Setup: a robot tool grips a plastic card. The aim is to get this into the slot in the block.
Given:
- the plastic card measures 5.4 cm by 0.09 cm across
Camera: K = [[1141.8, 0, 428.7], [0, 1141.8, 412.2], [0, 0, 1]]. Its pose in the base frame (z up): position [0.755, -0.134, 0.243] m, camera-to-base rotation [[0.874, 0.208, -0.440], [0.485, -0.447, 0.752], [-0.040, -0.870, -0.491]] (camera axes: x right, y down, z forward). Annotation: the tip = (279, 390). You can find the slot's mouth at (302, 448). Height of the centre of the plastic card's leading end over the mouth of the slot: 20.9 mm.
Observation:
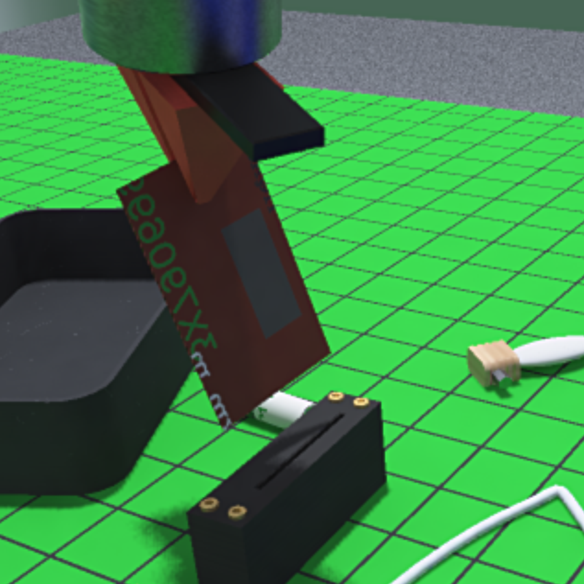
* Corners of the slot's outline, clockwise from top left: (256, 486), (339, 413), (344, 414), (260, 487)
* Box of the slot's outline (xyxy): [256, 413, 344, 487]
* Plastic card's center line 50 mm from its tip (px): (225, 259)
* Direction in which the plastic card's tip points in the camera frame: [0.31, 0.86, 0.42]
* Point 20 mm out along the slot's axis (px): (296, 399)
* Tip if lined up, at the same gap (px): (296, 396)
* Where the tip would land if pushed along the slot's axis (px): (285, 442)
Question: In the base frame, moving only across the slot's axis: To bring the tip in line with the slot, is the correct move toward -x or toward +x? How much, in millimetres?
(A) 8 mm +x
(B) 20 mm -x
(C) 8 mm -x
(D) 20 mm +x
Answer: A
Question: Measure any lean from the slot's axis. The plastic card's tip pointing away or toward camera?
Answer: toward
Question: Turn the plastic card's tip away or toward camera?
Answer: away
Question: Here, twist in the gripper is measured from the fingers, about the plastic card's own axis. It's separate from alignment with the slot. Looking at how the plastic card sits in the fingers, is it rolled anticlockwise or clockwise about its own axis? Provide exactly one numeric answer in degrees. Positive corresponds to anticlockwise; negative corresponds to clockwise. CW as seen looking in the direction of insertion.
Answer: 22
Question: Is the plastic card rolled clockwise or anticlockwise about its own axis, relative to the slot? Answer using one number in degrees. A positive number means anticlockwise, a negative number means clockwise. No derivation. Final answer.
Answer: -12
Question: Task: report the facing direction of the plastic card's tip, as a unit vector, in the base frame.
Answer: [0.26, 0.08, -0.96]
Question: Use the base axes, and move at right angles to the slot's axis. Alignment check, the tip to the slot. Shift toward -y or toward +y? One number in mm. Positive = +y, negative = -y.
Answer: -1
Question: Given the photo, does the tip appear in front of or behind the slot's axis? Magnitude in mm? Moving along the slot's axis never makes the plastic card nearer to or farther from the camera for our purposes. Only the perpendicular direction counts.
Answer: Behind, 6 mm
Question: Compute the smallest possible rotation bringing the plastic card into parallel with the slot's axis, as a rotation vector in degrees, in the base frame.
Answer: [-5, 15, 0]
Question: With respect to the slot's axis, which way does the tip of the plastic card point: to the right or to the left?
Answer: Right
